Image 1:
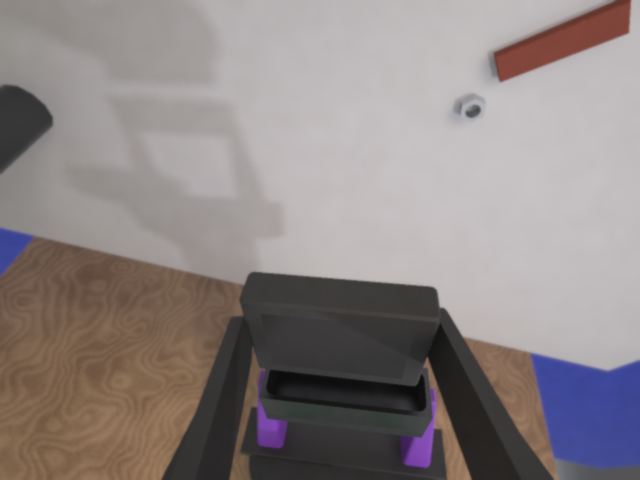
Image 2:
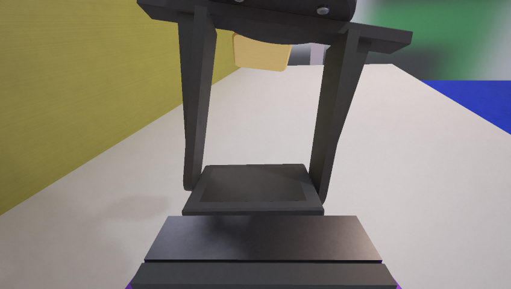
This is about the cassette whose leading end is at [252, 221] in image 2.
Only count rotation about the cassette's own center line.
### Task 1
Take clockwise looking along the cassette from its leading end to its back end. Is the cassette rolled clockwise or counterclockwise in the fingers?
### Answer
counterclockwise
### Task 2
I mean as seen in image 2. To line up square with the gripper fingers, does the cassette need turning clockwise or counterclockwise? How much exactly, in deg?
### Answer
9° clockwise
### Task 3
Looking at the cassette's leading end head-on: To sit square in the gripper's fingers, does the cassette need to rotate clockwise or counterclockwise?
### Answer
clockwise
